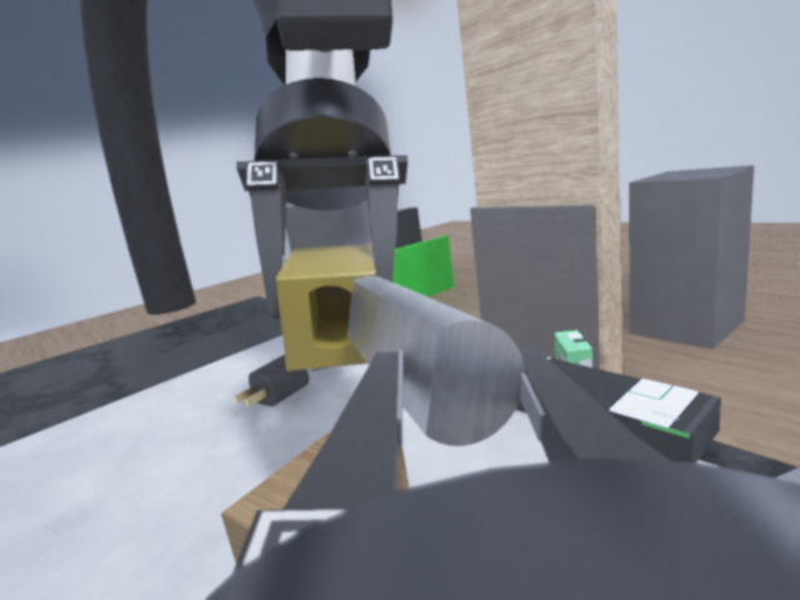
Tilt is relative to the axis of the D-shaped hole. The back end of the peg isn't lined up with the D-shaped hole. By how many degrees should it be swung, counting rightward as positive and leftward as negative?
-10°

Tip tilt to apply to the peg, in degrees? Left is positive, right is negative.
-10°

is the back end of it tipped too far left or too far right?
right

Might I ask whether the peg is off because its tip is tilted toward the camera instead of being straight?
No

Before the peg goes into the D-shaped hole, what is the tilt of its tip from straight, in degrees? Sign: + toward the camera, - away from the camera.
-6°

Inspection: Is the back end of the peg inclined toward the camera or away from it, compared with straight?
The back end is inclined 6° toward the camera.

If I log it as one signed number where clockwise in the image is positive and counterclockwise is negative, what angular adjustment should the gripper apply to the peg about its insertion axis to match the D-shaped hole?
-11°

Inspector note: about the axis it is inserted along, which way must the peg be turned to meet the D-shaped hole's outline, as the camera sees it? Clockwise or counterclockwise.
counterclockwise

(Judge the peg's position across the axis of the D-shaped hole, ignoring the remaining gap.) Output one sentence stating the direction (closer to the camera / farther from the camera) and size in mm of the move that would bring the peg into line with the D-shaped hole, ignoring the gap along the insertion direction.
Move it 6 mm farther from the camera.

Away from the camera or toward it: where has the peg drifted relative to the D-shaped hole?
Toward it

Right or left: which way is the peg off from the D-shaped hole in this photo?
It's off to the right.
